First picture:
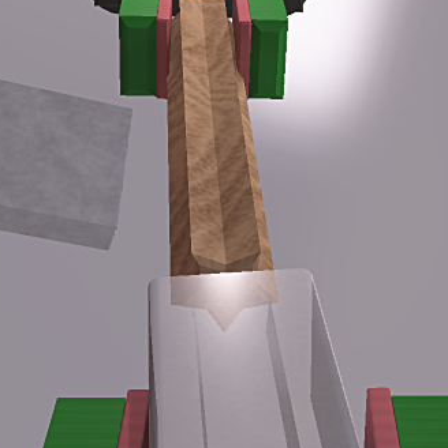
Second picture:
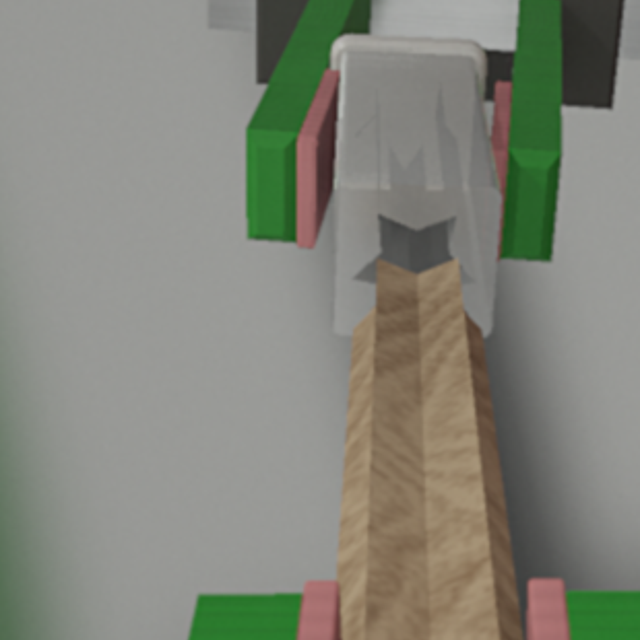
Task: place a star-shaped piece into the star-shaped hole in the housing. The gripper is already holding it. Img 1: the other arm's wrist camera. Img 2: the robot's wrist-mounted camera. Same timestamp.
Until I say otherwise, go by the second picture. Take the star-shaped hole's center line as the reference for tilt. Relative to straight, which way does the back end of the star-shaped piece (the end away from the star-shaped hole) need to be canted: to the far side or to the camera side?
Far side
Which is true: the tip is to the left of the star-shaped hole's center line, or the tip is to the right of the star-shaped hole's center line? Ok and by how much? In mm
0.0 mm
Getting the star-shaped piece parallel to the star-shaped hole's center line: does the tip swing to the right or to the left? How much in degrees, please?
1 degree left
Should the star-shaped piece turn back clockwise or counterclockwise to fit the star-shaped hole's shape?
clockwise
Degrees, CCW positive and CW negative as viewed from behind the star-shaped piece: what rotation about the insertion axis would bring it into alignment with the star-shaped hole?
-2°
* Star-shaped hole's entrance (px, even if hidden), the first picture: [232, 343]
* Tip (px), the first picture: [225, 293]
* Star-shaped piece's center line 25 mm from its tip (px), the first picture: [216, 191]
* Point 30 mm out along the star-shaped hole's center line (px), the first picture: [216, 225]
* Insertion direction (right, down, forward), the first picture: [0.11, 0.46, -0.88]
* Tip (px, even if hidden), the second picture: [417, 306]
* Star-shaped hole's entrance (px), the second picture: [414, 262]
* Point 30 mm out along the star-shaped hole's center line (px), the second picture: [422, 393]
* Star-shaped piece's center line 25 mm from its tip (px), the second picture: [420, 403]
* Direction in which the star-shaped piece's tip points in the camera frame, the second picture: [-0.04, -0.36, 0.93]
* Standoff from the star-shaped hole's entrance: 11.2 mm
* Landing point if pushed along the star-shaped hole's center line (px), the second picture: [414, 262]
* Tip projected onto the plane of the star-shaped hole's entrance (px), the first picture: [232, 342]
